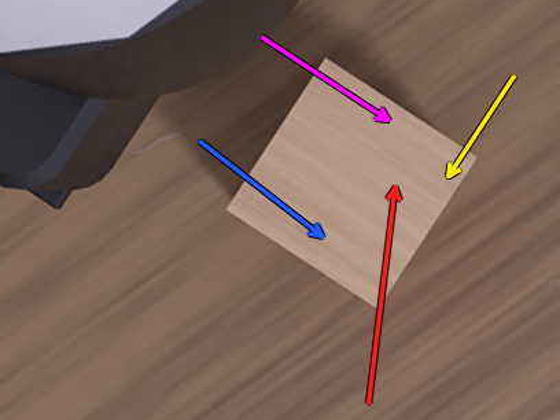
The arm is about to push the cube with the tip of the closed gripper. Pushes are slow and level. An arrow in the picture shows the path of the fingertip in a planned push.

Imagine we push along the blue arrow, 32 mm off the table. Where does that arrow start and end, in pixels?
From [200, 141] to [321, 236]

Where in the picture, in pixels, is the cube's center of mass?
[350, 183]

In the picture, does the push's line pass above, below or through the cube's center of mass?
Below it

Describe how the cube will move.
It slides, and turns counterclockwise by about 25° (seen from above).
